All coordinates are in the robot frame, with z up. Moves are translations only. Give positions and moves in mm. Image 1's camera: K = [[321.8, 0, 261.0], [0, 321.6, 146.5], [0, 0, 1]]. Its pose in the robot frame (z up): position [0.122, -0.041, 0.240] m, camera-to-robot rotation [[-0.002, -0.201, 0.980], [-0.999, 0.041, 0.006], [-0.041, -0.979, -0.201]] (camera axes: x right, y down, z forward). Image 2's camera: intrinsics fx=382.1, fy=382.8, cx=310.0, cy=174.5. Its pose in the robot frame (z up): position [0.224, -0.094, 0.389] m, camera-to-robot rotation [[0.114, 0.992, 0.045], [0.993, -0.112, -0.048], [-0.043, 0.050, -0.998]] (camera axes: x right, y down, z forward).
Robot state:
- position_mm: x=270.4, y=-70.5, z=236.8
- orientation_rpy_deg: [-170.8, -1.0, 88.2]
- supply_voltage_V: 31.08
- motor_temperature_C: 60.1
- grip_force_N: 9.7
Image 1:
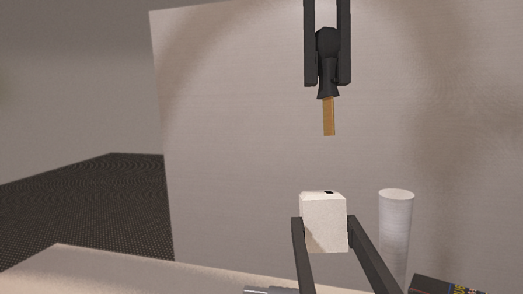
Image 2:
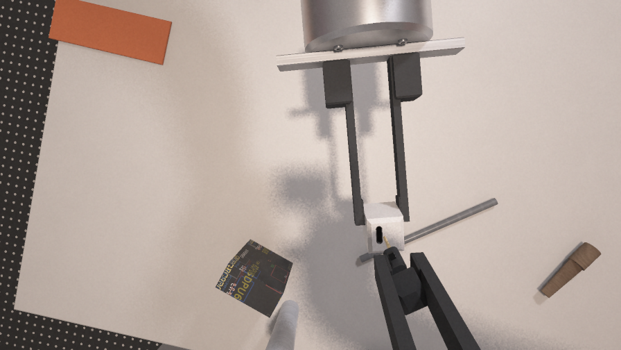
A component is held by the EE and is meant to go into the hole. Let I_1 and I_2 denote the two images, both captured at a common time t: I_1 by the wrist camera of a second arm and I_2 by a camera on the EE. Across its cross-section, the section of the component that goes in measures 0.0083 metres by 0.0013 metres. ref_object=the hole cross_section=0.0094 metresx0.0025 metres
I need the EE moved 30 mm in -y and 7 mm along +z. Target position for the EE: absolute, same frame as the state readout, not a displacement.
x=270.4, y=-100.5, z=243.8
